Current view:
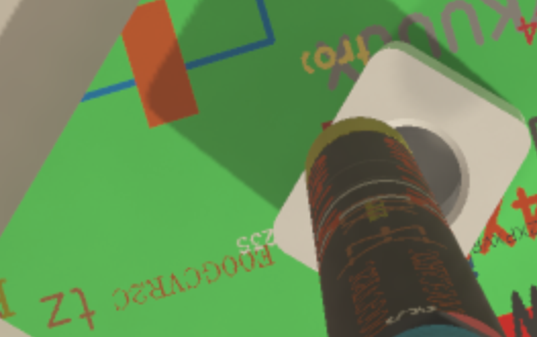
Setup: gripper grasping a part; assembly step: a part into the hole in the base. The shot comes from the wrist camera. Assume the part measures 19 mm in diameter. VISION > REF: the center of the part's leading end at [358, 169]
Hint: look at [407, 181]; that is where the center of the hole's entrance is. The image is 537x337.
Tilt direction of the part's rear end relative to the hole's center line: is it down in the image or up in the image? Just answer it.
Down

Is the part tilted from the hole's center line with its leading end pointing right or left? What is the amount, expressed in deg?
Left, 8.3 degrees

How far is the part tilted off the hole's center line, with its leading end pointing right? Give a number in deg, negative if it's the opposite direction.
-8.3

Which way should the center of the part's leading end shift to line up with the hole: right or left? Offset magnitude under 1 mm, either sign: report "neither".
Right

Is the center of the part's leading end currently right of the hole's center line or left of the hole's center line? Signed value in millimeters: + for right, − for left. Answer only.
-7.5

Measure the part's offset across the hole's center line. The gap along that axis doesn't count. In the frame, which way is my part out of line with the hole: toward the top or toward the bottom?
top

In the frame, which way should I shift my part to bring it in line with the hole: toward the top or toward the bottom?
bottom

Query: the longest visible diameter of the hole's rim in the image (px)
108 px

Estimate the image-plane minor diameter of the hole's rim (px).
108 px

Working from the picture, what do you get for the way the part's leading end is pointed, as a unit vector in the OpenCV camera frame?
[-0.14, -0.07, 0.99]

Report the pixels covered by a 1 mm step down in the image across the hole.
5.2

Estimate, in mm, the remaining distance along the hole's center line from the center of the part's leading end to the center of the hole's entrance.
Unclear from nearly end-on: about 0 to 28 mm. A look from the side would help.

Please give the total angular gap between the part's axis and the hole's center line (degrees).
9.2 degrees
